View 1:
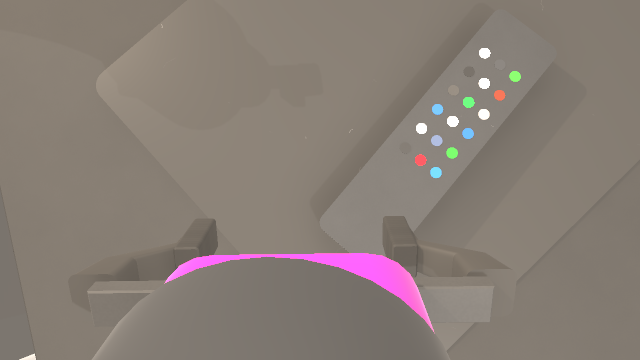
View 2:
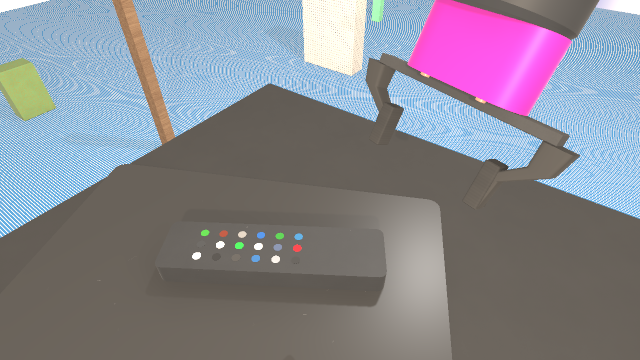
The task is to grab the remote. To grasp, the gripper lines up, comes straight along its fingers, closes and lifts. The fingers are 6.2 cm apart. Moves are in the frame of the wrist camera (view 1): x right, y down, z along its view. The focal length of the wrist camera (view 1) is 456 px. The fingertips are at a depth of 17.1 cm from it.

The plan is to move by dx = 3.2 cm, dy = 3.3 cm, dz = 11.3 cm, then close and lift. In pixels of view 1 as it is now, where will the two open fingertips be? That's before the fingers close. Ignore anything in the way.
(309, 264) and (409, 263)

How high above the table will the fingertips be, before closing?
0.9 cm

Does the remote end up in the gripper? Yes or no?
No
